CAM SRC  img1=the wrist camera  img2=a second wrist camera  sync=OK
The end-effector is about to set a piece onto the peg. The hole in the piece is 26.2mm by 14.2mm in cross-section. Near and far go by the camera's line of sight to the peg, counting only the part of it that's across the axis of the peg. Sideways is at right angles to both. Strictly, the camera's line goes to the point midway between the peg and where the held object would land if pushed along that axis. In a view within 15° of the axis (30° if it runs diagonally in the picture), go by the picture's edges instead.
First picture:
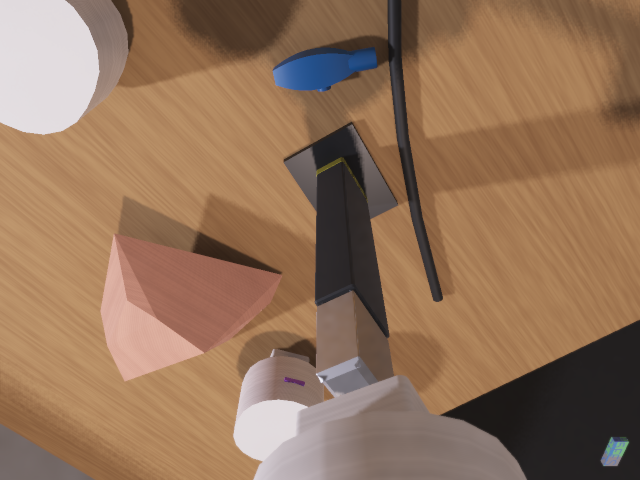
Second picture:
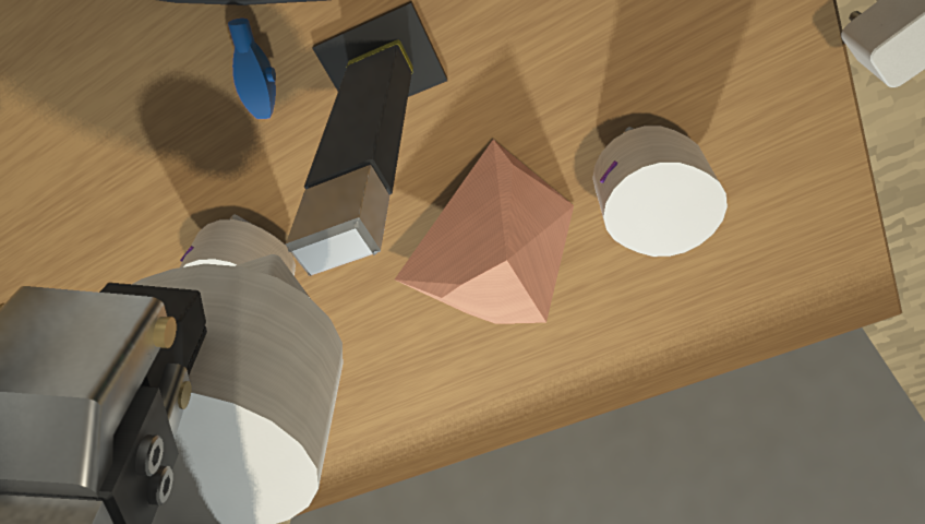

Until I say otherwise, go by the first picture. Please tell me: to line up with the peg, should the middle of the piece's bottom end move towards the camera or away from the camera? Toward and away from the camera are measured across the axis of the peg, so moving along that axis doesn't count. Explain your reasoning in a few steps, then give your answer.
The first picture: leading end at (384,443), peg at (359,398)
The second picture: leading end at (241,305), peg at (332,251)
Let g be the gap along the axis, d the offset away from the first picture's camera, and s the offset to the right in the first picture
s ≈ 5.2 mm
In the first picture it looks 9.8 mm out along the axis: 0.76 g + 0.65 d - 0.01 s = 9.8
In the second picture it looks -19.0 mm across the axis (right is positive): 0.95 d - 0.31 s = -19.0
Solving: g = 28.6 mm, d = -18.3 mm
Answer: Away

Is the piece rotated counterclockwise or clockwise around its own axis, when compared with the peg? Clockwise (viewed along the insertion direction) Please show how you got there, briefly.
Across its leading end, its midline runs from (333,460) to (438,426)
Matched to the peg, that would run from (334,461) to (437,424)
So it's rolled about 2° clockwise
Answer: Clockwise

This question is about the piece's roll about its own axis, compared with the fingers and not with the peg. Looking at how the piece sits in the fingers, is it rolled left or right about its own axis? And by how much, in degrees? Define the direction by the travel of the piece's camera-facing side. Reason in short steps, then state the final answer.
Across its leading end, its midline runs from (333,460) to (438,426)
Square in the fingers, that would run from (327,443) to (441,444)
So it's rolled about 28° left
Answer: 28 degrees left

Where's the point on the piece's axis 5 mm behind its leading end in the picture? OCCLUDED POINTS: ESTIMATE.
(387,464)

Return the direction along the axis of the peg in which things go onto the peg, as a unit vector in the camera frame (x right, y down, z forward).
[0.00, -0.53, 0.85]

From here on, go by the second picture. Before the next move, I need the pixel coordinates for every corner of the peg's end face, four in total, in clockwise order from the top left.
(286,249), (357,223), (377,254), (308,278)

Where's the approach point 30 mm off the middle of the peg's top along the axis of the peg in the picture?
(313,323)

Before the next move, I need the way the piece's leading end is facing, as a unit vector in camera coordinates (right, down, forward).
[0.01, -0.64, 0.76]

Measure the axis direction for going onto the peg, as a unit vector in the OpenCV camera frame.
[0.01, -0.64, 0.76]

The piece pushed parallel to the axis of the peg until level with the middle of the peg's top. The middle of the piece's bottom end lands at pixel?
(268,238)

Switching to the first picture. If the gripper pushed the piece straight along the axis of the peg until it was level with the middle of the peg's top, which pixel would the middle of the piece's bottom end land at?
(373,350)
